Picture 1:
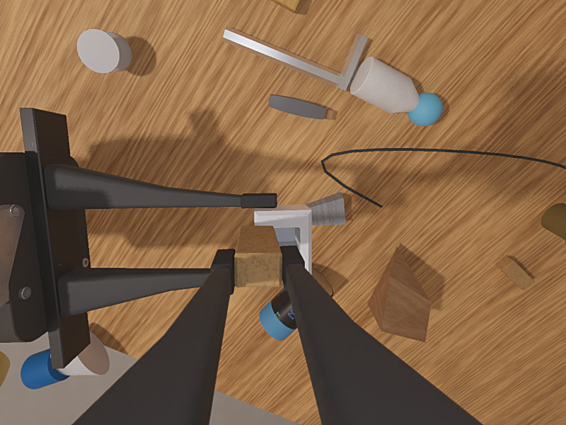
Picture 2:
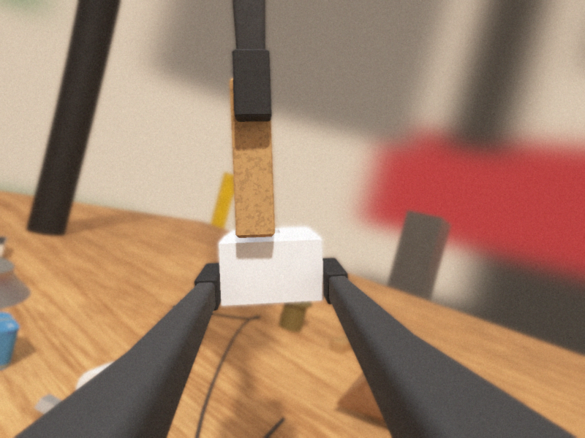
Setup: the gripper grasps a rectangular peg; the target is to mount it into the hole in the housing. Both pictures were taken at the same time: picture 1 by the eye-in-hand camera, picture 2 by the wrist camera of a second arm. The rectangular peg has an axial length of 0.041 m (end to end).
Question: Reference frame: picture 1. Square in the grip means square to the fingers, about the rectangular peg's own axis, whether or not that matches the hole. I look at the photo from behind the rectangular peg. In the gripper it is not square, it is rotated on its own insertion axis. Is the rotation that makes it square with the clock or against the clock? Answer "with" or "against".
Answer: against
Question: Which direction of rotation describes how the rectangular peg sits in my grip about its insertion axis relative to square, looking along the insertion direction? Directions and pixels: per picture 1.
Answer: Clockwise
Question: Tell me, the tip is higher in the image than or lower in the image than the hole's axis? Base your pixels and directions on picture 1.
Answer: higher
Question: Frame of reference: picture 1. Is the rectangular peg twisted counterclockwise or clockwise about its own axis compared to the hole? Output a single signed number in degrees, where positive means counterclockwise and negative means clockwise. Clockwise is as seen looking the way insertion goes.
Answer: -2
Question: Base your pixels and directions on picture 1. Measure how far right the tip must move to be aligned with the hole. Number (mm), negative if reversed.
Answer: +11.2
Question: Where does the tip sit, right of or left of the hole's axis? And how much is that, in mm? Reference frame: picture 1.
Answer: left, 11.2 mm
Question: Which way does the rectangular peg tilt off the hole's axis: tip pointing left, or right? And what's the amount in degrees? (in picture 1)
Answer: 0°
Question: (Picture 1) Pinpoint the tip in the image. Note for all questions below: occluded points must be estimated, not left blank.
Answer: (256, 237)
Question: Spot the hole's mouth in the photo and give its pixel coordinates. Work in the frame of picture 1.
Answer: (283, 240)
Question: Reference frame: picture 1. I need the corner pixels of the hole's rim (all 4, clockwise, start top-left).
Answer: (267, 228), (300, 227), (300, 251), (267, 252)
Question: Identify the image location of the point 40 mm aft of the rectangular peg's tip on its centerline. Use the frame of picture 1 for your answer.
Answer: (258, 269)
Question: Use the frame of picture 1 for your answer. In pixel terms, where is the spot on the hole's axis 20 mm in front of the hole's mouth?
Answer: (289, 253)
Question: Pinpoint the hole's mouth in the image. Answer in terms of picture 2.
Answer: (263, 231)
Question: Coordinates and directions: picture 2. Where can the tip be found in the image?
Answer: (256, 235)
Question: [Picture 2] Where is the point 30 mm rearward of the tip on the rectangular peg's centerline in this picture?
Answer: (252, 126)
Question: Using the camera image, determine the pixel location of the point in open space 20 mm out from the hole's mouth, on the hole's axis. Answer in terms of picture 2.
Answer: (261, 167)
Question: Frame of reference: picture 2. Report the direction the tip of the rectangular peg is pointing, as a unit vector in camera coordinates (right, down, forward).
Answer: [0.03, 1.00, 0.04]
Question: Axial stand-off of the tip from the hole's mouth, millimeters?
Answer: 0.2 mm
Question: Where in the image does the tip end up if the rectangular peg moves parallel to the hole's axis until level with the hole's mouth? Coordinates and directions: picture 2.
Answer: (256, 235)
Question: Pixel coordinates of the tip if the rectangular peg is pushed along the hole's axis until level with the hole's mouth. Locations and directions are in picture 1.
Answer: (256, 237)
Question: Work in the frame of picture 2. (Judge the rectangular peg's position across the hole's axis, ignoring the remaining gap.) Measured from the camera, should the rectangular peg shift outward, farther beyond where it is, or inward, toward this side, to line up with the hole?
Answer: Outward
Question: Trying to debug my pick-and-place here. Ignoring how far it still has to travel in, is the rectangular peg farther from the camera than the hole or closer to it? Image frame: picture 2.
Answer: Closer
